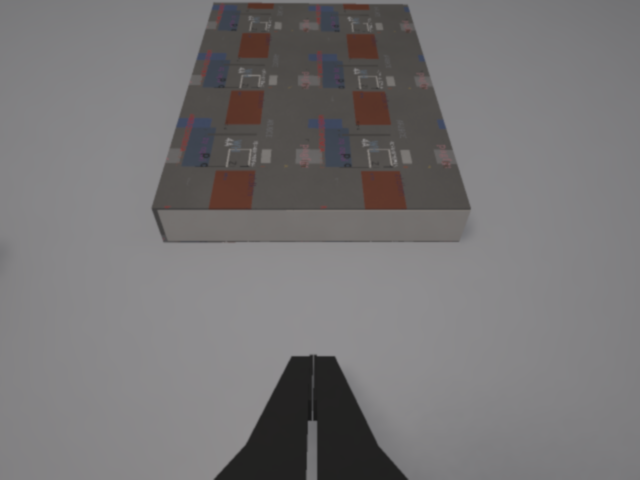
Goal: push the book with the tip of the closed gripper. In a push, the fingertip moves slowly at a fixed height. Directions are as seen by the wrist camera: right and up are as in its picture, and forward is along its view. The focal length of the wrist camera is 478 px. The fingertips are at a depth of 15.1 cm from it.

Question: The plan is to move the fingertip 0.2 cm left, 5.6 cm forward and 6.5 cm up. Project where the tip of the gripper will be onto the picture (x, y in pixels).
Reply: (311, 180)

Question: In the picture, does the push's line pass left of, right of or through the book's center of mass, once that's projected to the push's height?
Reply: Through it

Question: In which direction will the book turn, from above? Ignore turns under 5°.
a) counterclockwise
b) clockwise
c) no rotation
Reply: c
